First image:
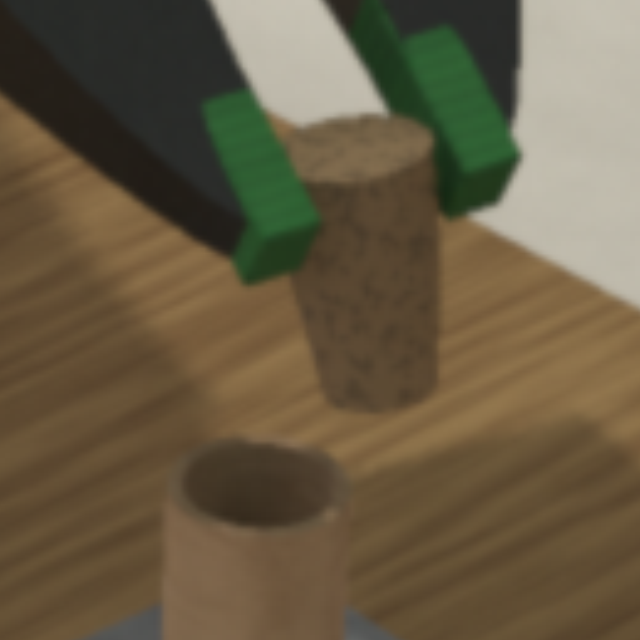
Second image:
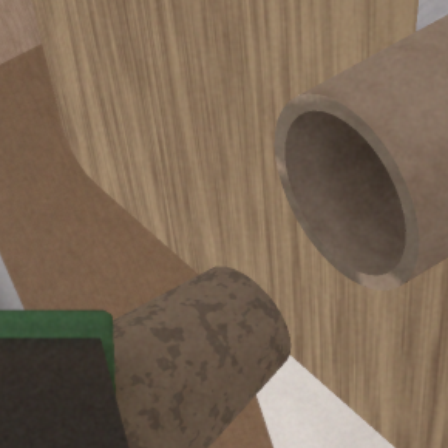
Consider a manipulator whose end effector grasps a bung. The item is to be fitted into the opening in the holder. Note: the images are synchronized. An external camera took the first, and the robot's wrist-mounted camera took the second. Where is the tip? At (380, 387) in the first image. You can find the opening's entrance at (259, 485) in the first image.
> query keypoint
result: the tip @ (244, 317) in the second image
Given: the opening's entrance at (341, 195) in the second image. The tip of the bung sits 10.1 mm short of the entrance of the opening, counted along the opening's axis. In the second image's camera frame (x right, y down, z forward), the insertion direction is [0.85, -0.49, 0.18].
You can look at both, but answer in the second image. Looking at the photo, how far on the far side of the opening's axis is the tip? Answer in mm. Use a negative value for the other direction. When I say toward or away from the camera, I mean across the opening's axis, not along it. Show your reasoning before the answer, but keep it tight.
The second image: tip at (244, 317), opening at (341, 195)
The first image: tip at (380, 387), opening at (259, 485)
Let g be the gap along the axis, d the offset away from the second image's camera, and s the offset downward in the second image
s ≈ 6.3 mm
In the second image it looks 16.0 mm out along the axis: 0.87 g + 0.5 d - 0.02 s = 16.0
In the first image it looks 14.2 mm across the axis (right is positive): 1.0 d - 0.07 s = 14.2
Solving: g = 10.1 mm, d = 14.6 mm
Final answer: +14.6

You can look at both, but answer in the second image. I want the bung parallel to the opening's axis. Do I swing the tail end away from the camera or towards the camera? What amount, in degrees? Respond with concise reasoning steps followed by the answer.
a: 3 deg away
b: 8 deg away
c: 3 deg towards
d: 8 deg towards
If it were straight, the bung would be seen about 68° from end-on
It's seen about 60° from end-on
Its tail end leans 68 - 60 = 8° towards the camera, so its tip points away from the camera
Final answer: b

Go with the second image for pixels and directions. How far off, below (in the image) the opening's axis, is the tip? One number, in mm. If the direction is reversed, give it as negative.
+6.3

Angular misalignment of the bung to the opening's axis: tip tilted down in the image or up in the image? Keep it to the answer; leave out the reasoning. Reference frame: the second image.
Up

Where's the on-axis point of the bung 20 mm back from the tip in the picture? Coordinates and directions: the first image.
(362, 239)

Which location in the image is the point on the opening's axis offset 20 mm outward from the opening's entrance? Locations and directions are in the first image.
(265, 345)

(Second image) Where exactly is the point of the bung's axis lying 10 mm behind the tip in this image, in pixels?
(183, 365)

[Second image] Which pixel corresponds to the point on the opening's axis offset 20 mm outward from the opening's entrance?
(183, 285)

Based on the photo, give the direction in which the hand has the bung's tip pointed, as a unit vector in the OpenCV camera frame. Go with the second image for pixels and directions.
[0.76, -0.56, 0.33]

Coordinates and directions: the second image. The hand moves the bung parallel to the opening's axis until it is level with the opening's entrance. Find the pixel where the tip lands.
(314, 276)

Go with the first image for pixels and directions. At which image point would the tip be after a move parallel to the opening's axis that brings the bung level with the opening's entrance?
(376, 457)

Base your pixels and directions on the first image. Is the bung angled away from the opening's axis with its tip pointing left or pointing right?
Right
